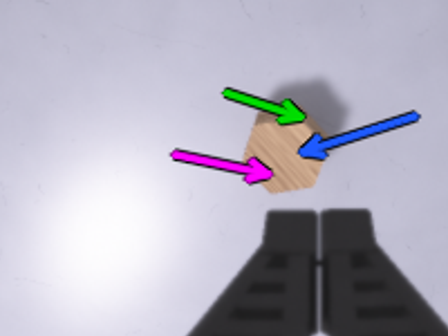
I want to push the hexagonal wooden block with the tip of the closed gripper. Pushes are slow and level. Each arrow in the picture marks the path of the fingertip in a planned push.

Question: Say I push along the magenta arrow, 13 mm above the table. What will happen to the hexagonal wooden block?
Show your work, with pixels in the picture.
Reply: The push goes from (175, 154) to (267, 174).
In the picture, it goes mostly right.
The center of mass is at (285, 149).
The push's line passes below the center of mass.
Pushing right, below the center of mass, turns it counterclockwise.
Answer: It slides, and turns counterclockwise by about 25° (seen from above).
